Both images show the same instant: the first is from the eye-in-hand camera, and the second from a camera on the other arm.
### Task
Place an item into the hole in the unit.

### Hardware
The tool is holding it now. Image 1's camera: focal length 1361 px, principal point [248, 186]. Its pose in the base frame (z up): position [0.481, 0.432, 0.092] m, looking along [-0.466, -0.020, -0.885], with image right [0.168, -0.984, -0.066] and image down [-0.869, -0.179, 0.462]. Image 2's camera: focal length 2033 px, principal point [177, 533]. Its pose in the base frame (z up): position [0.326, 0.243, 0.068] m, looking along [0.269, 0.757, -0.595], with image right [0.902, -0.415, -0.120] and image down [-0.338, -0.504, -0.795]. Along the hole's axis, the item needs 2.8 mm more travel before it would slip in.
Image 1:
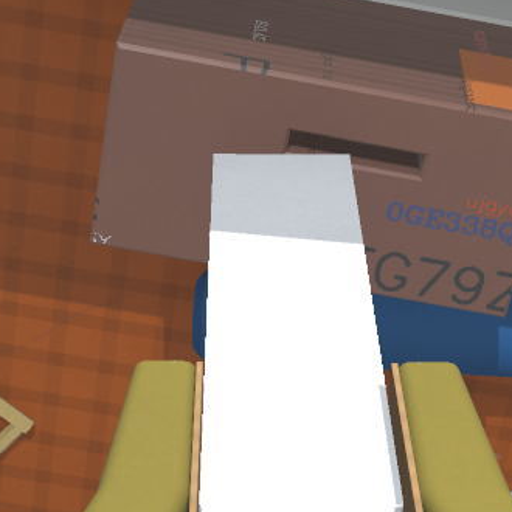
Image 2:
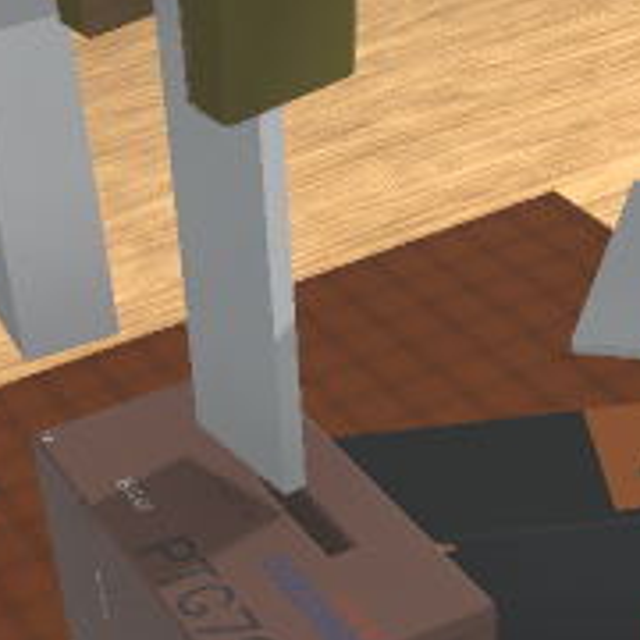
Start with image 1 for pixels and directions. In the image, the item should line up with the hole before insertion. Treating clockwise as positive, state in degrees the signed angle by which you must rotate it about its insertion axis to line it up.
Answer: +9°
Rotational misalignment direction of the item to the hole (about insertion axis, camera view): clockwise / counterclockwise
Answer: counterclockwise
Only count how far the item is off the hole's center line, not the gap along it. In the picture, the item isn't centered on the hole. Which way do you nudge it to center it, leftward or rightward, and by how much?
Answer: Rightward, 9.8 mm
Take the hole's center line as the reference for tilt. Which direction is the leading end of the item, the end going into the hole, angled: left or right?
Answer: left
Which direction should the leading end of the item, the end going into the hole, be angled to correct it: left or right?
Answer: right
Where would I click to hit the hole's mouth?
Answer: [355, 155]
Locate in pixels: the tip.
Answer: [281, 163]
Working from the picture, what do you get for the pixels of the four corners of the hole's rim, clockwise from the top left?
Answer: [290, 131], [425, 156], [420, 177], [286, 153]
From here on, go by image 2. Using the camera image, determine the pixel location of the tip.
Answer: [250, 454]
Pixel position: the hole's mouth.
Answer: [303, 509]
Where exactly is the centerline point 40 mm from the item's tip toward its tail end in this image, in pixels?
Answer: [225, 156]
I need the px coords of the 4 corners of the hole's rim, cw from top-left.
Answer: [255, 476], [280, 467], [353, 545], [328, 555]
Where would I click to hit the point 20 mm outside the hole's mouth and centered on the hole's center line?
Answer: [288, 362]
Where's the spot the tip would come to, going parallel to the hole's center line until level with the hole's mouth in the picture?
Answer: [252, 474]
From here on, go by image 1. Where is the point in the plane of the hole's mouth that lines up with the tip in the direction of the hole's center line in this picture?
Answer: [282, 153]
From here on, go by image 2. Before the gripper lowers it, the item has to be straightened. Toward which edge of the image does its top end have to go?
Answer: Left
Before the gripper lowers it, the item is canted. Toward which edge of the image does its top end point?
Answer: Right
